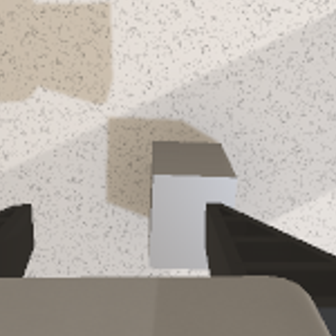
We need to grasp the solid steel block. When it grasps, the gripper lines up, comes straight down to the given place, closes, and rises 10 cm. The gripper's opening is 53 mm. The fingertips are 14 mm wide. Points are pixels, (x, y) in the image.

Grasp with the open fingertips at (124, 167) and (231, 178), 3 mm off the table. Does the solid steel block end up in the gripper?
Yes
